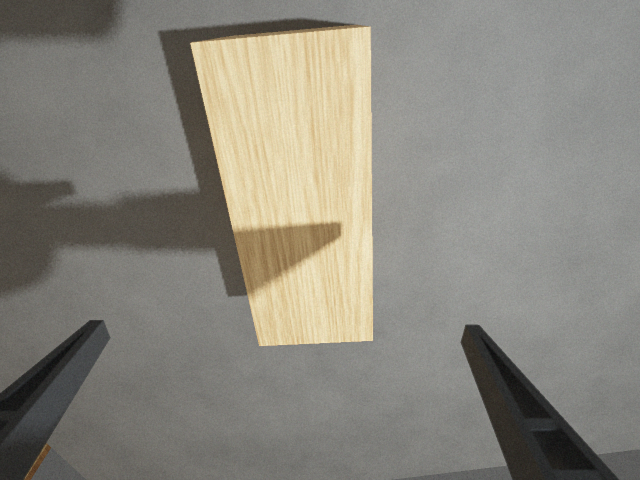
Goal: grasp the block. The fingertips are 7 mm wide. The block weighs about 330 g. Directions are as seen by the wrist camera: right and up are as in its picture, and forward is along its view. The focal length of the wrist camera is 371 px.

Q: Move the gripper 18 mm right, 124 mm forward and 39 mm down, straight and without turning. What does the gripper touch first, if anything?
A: Nothing

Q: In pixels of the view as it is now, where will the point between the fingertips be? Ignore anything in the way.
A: [334, 345]

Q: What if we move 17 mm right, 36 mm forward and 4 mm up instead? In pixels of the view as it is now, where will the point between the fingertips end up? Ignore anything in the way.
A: [340, 294]

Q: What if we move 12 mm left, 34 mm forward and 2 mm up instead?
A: [258, 302]
